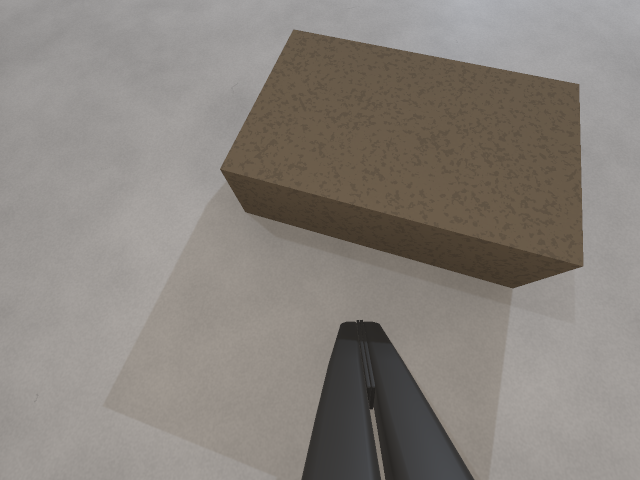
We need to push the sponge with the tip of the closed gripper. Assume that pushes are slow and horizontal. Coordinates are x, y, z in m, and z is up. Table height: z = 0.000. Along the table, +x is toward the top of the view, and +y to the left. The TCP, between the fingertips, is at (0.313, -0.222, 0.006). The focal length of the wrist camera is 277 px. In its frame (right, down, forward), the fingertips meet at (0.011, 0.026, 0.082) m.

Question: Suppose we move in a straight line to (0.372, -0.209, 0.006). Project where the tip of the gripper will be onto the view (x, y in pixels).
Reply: (316, 164)

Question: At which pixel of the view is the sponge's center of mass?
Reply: (398, 153)

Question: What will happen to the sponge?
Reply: It slides, and turns clockwise by about 25° (seen from above).

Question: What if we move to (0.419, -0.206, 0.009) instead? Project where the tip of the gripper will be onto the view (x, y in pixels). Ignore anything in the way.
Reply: (309, 67)

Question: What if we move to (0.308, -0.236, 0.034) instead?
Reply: (453, 350)

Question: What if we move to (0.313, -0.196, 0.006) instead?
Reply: (272, 329)
